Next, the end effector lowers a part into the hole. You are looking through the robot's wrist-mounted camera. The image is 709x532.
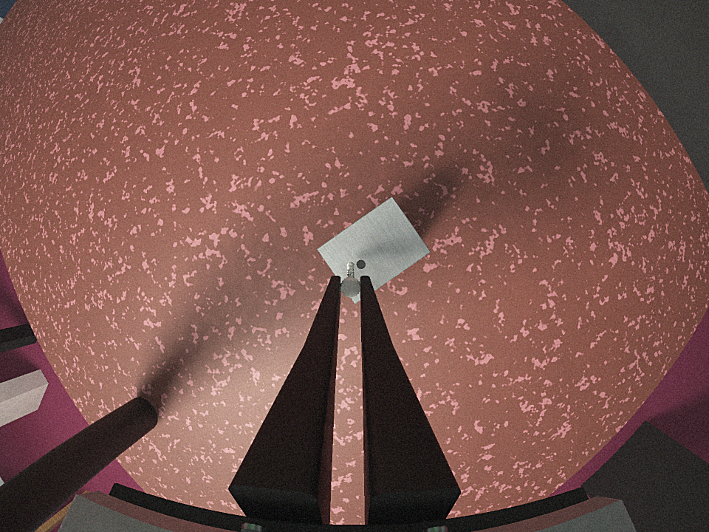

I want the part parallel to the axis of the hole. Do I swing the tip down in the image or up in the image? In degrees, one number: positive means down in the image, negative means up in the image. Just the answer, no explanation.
+23
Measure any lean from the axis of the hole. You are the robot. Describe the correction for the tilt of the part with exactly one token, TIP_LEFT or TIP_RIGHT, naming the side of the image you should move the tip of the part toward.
TIP_RIGHT
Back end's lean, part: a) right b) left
a
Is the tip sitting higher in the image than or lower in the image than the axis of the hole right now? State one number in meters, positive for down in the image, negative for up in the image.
0.0000
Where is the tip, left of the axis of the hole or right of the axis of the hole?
Left
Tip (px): (351, 264)
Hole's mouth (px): (361, 264)
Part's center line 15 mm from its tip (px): (350, 277)
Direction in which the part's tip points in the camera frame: [0.00, -0.43, 0.90]
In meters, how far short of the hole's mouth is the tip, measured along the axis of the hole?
Can't tell exactly from nearly end-on: probably 0.0030 to 0.0220 m. A look from the side would settle it.
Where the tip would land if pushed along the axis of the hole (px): (352, 264)
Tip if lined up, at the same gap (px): (360, 265)
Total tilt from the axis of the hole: 23°
